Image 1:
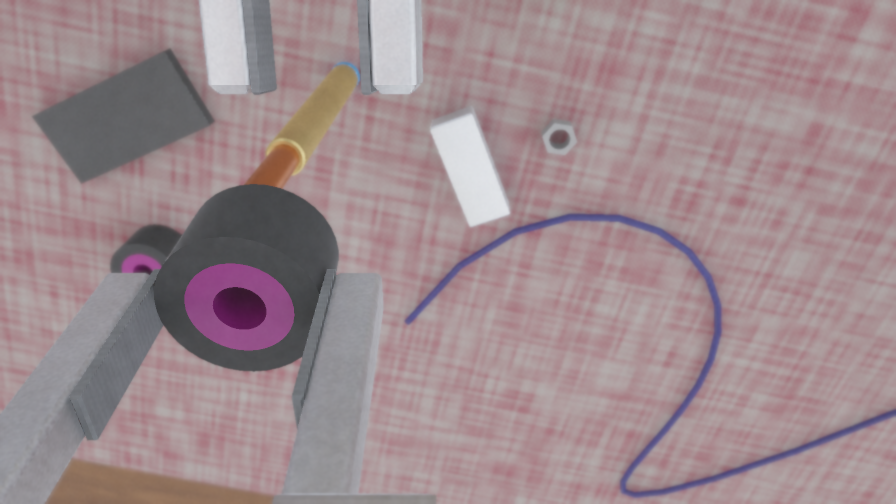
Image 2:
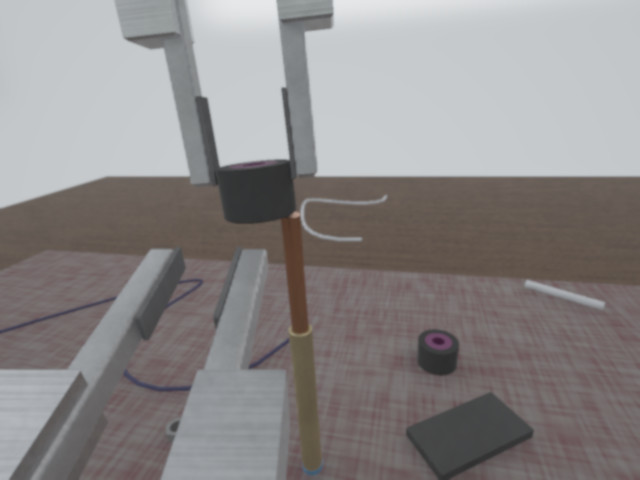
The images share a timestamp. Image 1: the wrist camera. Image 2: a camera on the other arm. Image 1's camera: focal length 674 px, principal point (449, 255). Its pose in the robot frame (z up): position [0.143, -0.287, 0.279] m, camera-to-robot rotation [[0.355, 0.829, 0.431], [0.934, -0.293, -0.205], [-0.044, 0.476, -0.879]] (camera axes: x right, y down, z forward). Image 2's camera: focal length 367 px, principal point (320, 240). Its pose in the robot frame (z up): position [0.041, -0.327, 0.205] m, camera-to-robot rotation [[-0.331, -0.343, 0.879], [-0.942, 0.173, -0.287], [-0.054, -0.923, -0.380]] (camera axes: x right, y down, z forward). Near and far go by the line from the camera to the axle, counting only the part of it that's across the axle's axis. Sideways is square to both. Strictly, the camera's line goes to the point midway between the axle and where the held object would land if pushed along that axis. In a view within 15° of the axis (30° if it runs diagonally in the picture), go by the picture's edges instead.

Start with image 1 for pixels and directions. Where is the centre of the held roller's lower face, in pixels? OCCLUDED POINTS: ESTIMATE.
(266, 248)

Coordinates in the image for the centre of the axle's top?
(214, 253)

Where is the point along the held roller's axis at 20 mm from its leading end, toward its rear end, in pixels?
(240, 306)

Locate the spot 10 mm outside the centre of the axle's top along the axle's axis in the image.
(196, 277)

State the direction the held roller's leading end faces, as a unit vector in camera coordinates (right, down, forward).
[0.00, -0.54, 0.84]

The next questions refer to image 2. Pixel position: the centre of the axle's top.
(290, 215)

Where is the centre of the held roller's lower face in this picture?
(261, 214)

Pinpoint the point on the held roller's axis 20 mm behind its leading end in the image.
(253, 166)

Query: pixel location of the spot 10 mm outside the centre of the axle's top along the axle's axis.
(288, 192)

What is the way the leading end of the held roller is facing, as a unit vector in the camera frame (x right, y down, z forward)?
[0.10, 0.95, 0.31]

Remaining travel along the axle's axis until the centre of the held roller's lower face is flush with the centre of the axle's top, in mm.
1.7 mm

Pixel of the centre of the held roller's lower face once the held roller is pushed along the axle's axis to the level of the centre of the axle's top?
(261, 218)

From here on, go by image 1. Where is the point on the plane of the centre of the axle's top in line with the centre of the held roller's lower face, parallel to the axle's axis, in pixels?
(268, 244)

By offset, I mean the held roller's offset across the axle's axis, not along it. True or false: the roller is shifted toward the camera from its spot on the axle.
True

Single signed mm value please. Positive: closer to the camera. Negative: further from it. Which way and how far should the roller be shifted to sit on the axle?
-9.1

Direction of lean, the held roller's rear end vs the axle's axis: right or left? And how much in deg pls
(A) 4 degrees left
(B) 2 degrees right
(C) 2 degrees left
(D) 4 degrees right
D

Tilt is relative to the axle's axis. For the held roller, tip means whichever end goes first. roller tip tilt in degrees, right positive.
-4

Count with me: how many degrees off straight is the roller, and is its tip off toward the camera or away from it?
2 degrees, toward the camera.

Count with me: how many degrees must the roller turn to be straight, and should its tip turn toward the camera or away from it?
2 degrees, away from the camera.

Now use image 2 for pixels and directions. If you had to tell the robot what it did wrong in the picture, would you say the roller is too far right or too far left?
I'd say it's too far left.

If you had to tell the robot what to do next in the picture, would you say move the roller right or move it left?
I'd say move it right.
